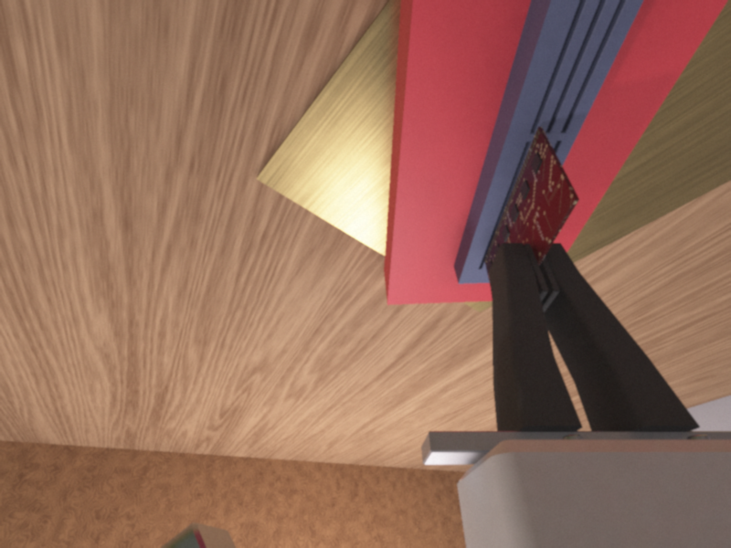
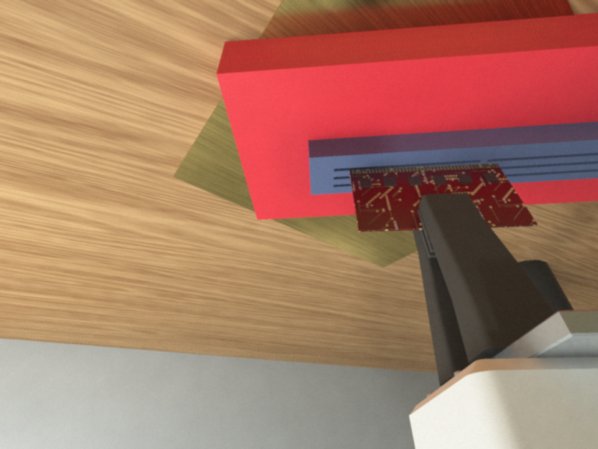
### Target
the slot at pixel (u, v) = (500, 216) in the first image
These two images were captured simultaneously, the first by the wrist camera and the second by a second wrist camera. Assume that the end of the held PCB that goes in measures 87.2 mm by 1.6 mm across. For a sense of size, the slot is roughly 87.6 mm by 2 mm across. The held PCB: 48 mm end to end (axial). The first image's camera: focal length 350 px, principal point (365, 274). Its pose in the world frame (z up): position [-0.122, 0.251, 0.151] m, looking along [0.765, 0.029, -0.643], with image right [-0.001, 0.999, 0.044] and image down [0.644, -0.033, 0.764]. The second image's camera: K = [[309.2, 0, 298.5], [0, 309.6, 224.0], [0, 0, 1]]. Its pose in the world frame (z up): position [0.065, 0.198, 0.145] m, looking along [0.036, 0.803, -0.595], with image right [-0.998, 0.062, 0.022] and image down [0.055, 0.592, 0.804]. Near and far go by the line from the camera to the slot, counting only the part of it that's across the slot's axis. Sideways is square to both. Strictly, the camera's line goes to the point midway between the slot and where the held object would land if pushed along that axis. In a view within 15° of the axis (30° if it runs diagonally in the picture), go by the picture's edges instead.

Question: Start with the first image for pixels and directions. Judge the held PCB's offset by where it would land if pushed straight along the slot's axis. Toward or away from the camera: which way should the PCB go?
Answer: Away from the camera

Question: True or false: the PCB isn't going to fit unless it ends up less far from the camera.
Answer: False

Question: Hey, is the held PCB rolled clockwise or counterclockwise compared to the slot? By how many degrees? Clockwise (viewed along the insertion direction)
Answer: 0.1° counterclockwise

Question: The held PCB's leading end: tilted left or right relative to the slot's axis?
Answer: right

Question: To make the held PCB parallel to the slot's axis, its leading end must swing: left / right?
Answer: left
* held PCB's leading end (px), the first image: (507, 205)
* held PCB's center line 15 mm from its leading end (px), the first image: (513, 225)
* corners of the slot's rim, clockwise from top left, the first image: (525, 145), (530, 145), (482, 267), (479, 267)
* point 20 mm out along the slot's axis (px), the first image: (512, 242)
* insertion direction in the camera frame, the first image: [-0.04, -0.76, 0.64]
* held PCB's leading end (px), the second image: (422, 167)
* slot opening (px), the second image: (407, 166)
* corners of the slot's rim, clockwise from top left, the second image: (337, 169), (478, 160), (477, 162), (337, 171)
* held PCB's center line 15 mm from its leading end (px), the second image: (428, 184)
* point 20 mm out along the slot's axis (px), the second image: (415, 190)
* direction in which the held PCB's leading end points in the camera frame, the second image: [0.01, -0.75, 0.66]
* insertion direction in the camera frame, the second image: [-0.02, -0.80, 0.59]
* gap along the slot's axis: 1.4 mm
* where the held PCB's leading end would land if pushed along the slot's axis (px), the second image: (421, 166)
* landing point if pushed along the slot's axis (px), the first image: (506, 203)
